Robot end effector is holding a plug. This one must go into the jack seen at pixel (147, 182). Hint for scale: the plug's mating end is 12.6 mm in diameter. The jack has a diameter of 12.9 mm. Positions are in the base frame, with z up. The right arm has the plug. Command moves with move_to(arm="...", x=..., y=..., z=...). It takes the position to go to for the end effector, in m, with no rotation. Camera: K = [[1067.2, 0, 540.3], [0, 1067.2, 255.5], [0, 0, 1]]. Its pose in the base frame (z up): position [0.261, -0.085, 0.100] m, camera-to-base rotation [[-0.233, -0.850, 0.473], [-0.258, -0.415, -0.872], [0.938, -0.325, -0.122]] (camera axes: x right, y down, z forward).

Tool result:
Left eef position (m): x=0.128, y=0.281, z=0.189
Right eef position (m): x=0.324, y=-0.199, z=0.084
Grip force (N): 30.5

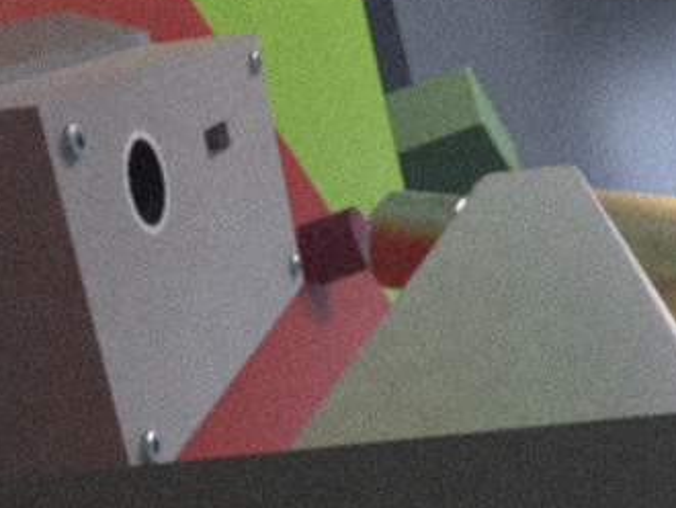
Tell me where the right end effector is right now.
x=0.324, y=-0.199, z=0.084

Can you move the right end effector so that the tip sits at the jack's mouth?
move_to(arm="right", x=0.347, y=-0.201, z=0.051)

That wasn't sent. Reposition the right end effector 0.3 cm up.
move_to(arm="right", x=0.324, y=-0.199, z=0.087)
